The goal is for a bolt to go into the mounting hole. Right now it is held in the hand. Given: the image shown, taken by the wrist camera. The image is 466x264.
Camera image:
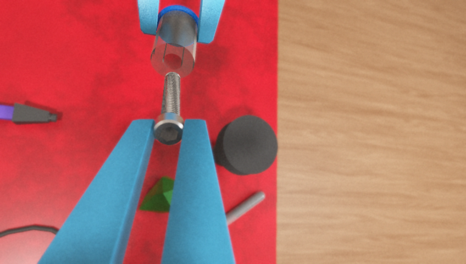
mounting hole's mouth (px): (172, 61)
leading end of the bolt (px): (172, 78)
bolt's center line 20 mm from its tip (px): (170, 104)
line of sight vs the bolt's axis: 26 deg
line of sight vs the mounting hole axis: 37 deg
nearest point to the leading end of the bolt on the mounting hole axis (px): (171, 70)
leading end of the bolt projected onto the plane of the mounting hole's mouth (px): (173, 70)
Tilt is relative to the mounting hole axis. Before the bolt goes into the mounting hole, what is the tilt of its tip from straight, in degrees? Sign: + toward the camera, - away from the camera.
-15°
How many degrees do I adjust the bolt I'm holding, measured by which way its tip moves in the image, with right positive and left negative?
2°
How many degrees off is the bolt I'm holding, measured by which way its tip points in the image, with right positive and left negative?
-2°
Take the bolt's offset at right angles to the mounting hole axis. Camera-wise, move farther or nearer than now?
Nearer
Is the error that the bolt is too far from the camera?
Yes
